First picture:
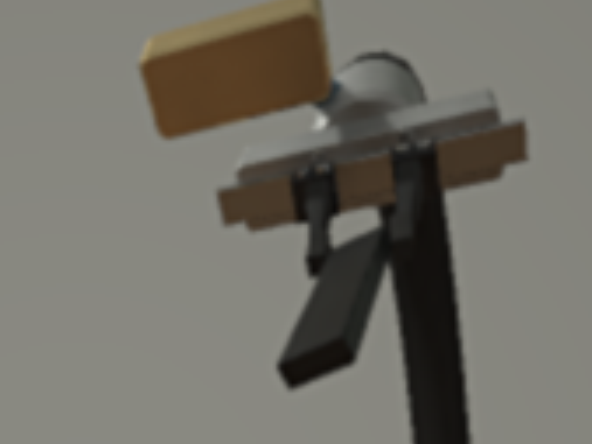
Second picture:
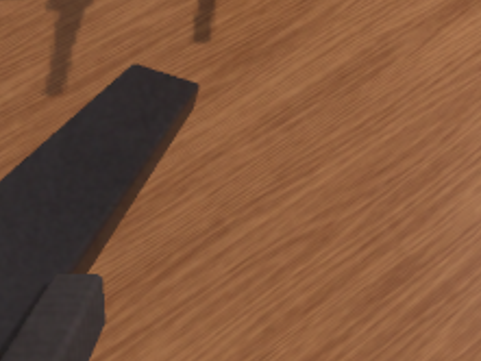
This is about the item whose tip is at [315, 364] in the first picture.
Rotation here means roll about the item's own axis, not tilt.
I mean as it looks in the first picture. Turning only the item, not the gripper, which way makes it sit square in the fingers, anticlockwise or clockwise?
clockwise

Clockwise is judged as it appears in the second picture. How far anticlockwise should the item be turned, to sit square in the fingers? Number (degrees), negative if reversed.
17

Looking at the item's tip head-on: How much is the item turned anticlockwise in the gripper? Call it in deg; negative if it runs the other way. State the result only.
17

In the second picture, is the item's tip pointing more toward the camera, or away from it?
away
